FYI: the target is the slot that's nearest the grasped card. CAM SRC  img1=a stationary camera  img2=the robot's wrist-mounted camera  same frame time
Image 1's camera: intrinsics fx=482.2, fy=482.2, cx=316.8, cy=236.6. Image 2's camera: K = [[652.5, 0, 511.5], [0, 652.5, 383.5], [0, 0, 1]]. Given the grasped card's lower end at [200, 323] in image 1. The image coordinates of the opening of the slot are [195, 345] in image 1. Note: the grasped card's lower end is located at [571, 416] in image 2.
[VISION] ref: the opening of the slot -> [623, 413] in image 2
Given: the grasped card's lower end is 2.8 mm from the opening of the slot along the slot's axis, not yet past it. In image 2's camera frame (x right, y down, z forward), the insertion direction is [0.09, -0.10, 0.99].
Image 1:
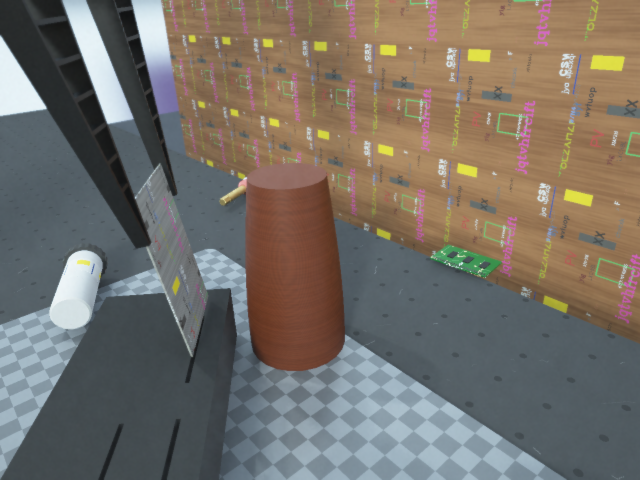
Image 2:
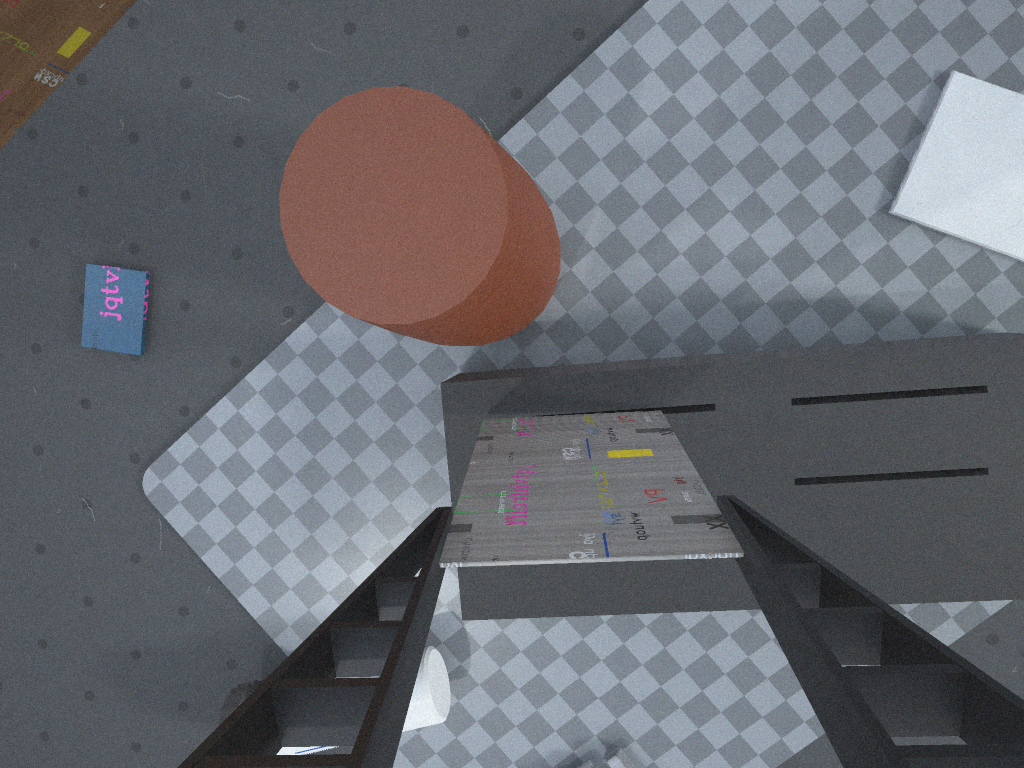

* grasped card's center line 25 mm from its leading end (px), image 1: [186, 287]
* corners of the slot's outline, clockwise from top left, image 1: [201, 315], [205, 315], [189, 382], [184, 382]
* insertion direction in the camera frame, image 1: [0.04, 0.90, 0.44]
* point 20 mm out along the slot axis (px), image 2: [629, 424]
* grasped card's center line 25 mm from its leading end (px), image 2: [574, 443]
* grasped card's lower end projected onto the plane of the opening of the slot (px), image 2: [571, 414]
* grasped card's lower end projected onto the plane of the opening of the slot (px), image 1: [201, 327]
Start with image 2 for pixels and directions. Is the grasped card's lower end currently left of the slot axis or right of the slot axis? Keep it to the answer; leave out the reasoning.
left
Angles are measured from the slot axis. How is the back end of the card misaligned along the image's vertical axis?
Tilted down
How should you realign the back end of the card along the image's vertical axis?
Tilt it up
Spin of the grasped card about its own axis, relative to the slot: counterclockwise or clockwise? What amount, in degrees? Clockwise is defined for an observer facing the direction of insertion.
1 degree clockwise
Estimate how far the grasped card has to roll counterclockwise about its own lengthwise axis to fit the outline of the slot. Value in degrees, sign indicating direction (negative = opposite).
1
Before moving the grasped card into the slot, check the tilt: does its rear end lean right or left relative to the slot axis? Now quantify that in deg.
2 degrees right
